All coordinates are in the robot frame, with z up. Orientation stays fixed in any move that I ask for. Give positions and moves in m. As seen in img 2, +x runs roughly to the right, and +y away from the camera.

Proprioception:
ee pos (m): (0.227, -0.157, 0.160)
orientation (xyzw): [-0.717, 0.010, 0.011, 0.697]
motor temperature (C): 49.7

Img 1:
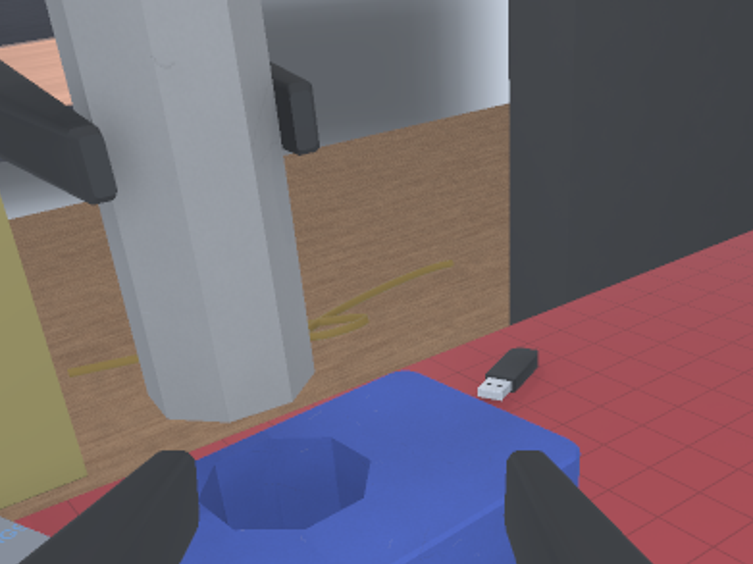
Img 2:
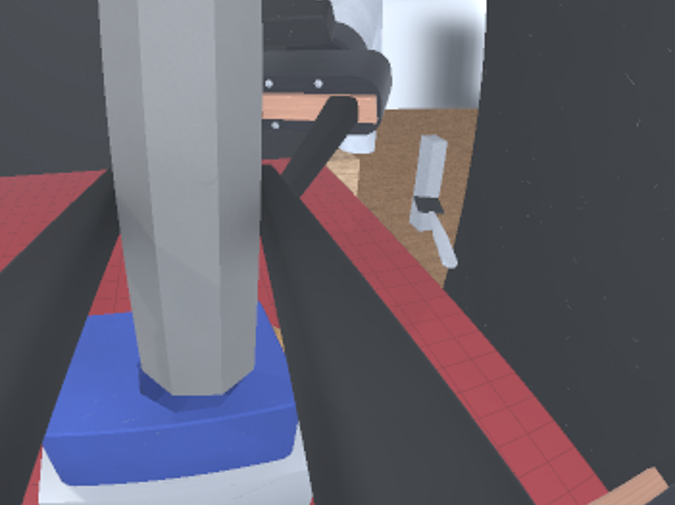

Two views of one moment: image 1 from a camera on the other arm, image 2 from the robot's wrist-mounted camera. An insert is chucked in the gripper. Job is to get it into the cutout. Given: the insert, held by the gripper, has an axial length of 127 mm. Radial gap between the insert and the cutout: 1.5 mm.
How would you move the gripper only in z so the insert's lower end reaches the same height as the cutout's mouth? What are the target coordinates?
(0.227, -0.157, 0.138)

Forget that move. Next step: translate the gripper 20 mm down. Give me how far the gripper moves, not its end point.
(0.000, 0.000, -0.020)
